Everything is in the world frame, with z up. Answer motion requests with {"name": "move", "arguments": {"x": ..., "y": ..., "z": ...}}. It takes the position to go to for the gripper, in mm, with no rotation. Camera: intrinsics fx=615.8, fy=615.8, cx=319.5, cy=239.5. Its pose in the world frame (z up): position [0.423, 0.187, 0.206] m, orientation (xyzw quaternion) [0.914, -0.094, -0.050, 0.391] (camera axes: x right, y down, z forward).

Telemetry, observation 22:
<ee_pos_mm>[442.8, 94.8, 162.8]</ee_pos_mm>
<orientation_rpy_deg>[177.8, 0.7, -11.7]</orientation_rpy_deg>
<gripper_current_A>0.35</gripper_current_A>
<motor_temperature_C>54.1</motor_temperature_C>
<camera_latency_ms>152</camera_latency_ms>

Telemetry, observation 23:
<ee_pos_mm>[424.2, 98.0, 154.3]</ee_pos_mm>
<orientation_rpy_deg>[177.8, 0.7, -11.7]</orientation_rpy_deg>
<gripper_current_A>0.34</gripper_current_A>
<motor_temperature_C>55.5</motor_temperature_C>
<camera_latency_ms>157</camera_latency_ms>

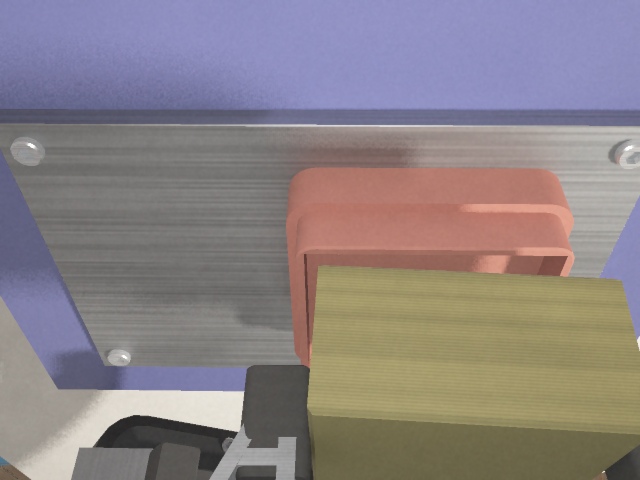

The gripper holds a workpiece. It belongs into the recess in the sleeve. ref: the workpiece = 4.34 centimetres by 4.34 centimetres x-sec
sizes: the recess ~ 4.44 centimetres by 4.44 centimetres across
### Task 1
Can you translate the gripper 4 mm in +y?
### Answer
{"name": "move", "arguments": {"x": 424.2, "y": 102.0, "z": 154.3}}
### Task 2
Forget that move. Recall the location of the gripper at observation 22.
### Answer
[442.8, 94.8, 162.8]
